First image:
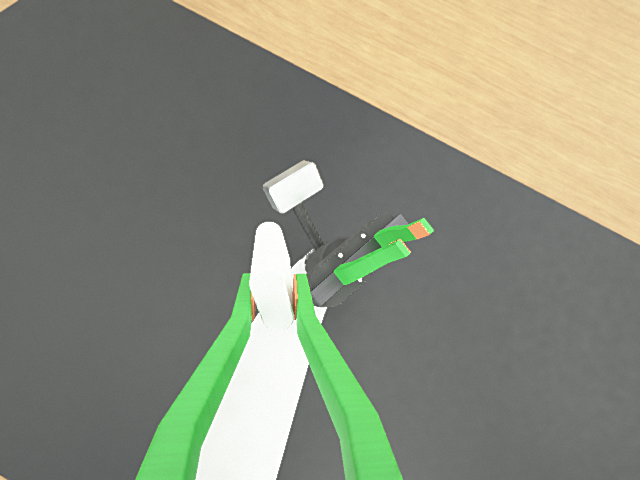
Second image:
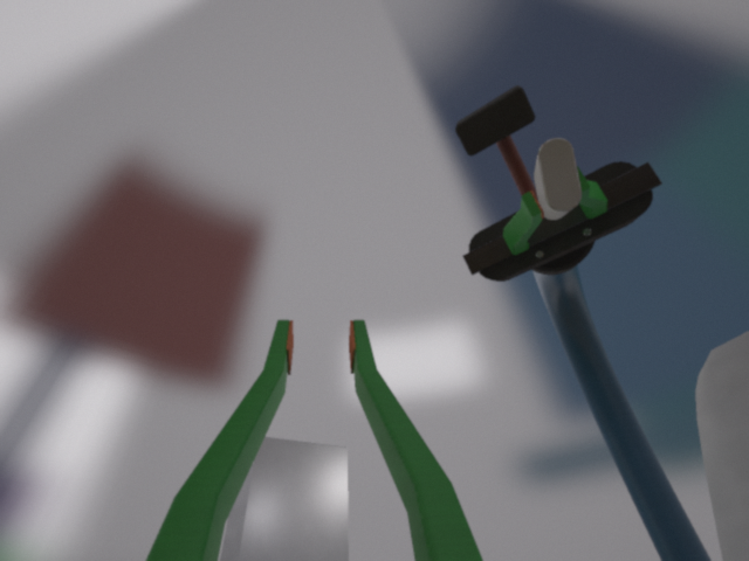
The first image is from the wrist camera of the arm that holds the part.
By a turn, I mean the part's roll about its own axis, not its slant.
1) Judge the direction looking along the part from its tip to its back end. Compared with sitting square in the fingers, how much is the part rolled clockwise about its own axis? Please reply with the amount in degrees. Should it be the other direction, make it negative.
16
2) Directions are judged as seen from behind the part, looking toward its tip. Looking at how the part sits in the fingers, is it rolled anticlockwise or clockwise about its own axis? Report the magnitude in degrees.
Anticlockwise, 16 degrees
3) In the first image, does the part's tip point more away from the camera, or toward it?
Away
